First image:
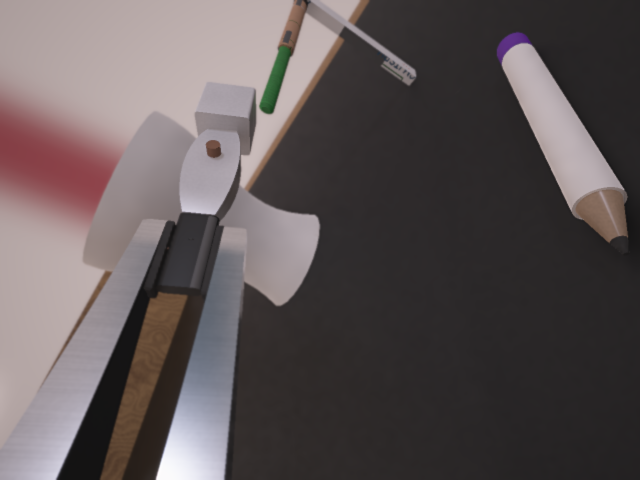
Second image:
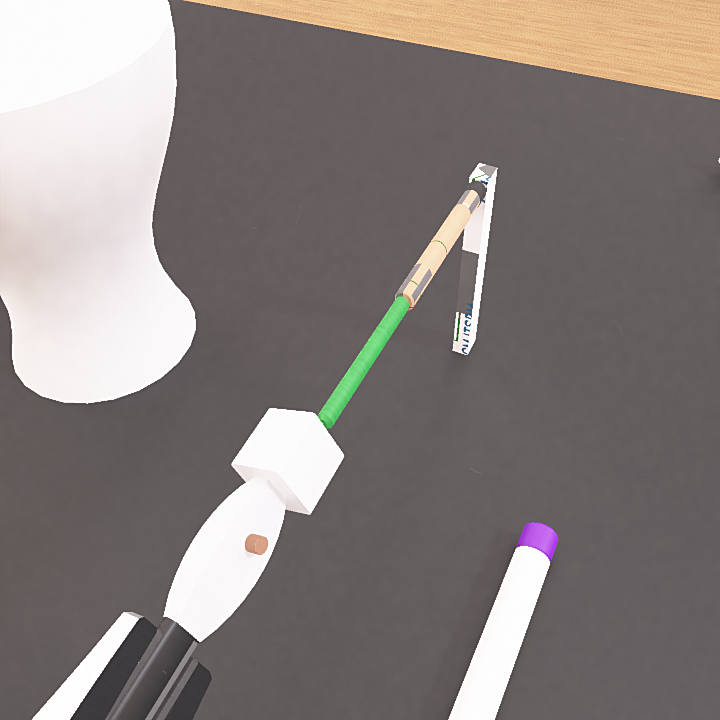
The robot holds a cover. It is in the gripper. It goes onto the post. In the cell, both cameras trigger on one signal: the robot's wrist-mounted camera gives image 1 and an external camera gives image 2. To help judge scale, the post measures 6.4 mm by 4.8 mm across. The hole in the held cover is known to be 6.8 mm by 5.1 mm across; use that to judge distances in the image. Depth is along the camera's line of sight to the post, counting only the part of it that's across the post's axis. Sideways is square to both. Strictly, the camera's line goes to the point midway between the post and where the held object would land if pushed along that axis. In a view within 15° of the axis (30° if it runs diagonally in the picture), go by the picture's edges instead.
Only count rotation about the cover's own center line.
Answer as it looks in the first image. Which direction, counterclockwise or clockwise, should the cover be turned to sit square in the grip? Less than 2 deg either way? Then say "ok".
ok
